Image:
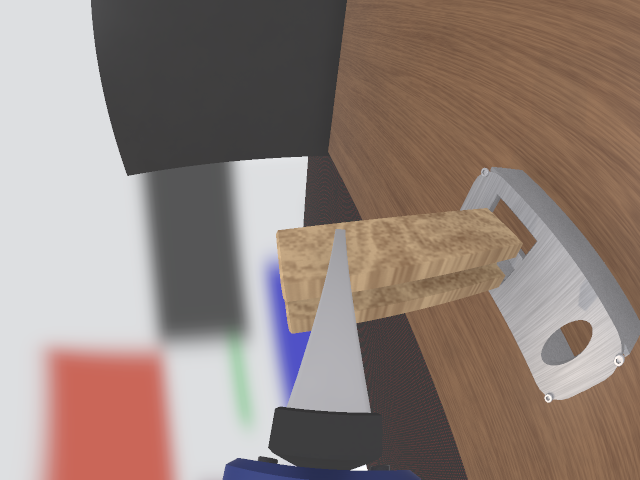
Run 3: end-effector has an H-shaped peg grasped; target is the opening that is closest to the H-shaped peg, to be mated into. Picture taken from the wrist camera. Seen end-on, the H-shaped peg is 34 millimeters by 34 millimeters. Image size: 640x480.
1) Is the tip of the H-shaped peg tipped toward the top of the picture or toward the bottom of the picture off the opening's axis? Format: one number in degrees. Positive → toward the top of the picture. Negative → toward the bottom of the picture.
0.7

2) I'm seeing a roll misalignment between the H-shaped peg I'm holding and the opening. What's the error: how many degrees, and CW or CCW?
8.4° CCW

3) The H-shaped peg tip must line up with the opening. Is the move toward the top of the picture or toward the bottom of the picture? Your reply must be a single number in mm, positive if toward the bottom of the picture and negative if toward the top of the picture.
-3.7

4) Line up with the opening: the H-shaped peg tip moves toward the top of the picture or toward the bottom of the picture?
up

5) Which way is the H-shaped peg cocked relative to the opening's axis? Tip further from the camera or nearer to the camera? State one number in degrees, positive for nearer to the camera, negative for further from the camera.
4.7

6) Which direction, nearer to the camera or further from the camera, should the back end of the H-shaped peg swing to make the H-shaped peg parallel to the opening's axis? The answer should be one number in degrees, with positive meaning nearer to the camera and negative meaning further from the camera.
4.7
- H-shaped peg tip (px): (495, 247)
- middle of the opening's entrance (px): (500, 240)
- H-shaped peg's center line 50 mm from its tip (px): (428, 260)
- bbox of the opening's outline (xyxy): [473, 197, 532, 281]
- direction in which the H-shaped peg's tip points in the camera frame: [0.98, -0.12, 0.14]
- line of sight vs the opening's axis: 39.3°
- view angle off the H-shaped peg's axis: 45.3°
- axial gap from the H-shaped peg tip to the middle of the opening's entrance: 4.8 mm
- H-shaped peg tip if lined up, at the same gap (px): (495, 240)
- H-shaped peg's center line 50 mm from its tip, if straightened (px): (432, 258)
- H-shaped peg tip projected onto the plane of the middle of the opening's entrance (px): (500, 246)
